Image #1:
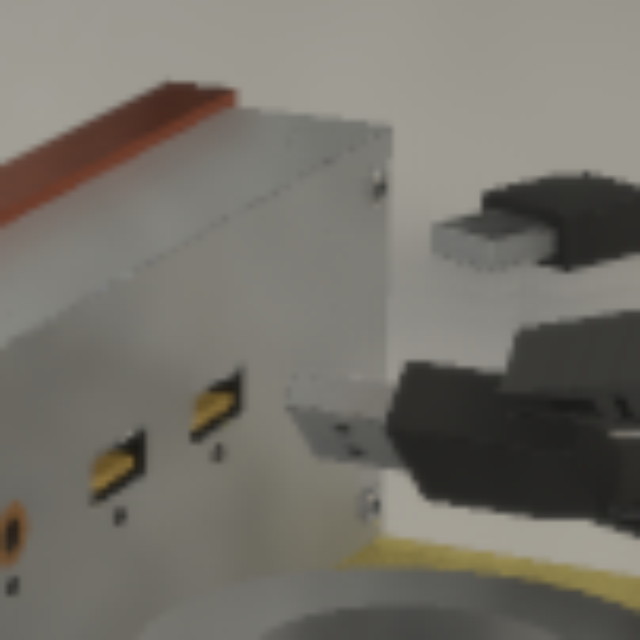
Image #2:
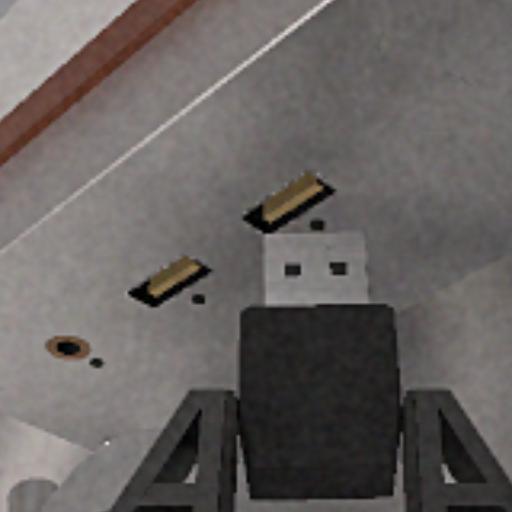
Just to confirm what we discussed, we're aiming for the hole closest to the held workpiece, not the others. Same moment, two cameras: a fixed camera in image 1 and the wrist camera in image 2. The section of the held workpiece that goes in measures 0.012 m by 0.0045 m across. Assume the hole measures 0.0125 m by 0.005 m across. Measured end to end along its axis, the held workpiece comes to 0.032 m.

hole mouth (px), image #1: [217, 405]
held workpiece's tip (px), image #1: [304, 413]
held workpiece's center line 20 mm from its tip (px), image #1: [488, 441]
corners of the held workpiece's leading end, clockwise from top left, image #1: [295, 368], [326, 421], [313, 458], [282, 405]
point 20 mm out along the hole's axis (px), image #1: [397, 433]
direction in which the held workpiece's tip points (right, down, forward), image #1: [-0.80, -0.13, 0.58]
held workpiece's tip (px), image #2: [314, 243]
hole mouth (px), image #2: [287, 204]
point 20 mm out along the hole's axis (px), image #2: [286, 336]
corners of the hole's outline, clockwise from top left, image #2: [239, 218], [309, 171], [337, 191], [267, 235]
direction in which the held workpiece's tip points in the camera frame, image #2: [-0.03, -0.76, 0.65]
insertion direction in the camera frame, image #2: [-0.01, -0.77, 0.64]
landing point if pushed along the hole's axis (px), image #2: [314, 193]
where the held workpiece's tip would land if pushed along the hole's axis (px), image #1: [233, 402]
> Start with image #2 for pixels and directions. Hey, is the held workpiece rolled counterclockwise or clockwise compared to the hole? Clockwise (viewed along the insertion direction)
clockwise
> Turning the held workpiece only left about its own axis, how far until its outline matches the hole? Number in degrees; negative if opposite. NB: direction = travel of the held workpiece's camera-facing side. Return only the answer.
+44
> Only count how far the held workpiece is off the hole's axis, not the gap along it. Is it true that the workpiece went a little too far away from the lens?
No
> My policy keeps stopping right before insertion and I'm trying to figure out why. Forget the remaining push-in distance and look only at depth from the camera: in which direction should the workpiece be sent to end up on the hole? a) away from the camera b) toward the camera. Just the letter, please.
a
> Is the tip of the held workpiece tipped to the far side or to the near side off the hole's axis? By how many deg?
1° to the far side
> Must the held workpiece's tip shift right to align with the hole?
no
